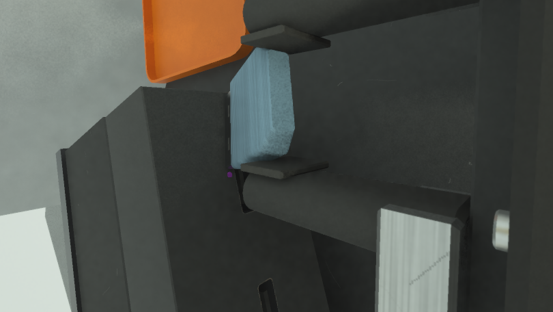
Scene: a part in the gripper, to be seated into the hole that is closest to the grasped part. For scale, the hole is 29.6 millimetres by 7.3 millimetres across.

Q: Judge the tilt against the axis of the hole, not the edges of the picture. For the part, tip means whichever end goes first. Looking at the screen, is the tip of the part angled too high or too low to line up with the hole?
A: Too low

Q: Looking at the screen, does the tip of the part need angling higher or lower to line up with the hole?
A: Higher

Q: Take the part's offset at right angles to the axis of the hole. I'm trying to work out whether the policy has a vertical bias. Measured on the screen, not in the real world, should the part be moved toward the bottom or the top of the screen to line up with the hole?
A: Bottom

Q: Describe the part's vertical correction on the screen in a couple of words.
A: Move it down

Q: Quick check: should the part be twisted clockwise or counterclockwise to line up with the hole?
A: counterclockwise

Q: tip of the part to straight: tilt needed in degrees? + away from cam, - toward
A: -18°

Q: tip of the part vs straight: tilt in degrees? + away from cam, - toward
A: +18°

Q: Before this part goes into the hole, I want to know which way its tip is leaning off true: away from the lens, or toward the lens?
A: Away from the lens

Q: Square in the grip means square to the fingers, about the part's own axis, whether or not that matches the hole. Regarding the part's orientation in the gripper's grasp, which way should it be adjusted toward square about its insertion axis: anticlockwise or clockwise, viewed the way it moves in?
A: Anticlockwise
